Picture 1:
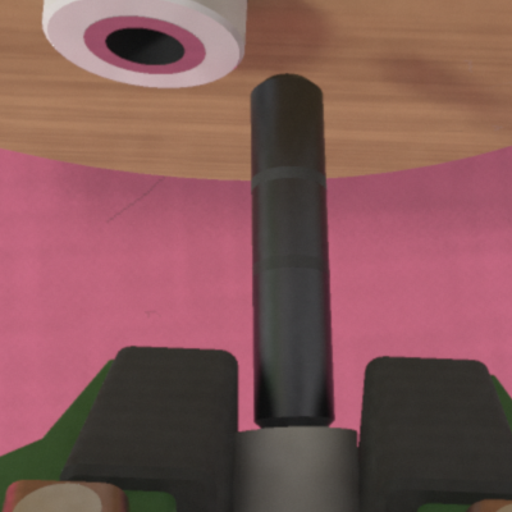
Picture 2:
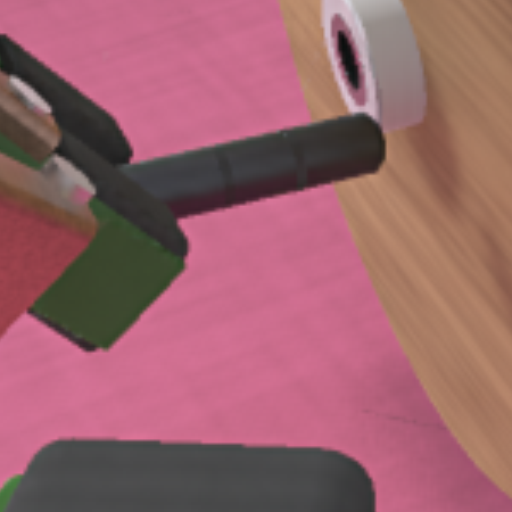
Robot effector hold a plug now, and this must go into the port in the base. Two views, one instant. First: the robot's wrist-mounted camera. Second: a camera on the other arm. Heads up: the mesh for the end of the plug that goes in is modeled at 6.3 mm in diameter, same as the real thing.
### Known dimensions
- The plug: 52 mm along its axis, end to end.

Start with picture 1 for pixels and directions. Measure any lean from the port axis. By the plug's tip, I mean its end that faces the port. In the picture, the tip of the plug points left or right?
left
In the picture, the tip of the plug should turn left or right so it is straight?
right
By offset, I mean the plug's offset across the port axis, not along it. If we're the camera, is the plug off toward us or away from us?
away from us
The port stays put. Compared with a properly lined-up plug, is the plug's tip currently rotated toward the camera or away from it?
The tip is rotated 6° away from the camera.
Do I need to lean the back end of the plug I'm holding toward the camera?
No.
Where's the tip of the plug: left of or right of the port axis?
right
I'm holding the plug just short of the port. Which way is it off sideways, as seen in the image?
Right.
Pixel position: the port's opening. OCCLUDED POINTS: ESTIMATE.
(145,46)
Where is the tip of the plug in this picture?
(286,87)
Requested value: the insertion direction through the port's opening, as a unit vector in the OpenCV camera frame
[0.04, -0.99, 0.15]
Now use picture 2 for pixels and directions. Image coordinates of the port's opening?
(349,60)
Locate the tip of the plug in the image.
(377,140)
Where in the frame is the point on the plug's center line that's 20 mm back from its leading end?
(189,183)
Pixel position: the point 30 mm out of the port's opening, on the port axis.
(69,138)
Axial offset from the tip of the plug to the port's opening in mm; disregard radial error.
1.7 mm
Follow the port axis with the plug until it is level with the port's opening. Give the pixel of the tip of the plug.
(393,135)
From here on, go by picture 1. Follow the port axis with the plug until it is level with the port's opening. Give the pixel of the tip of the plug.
(287,68)
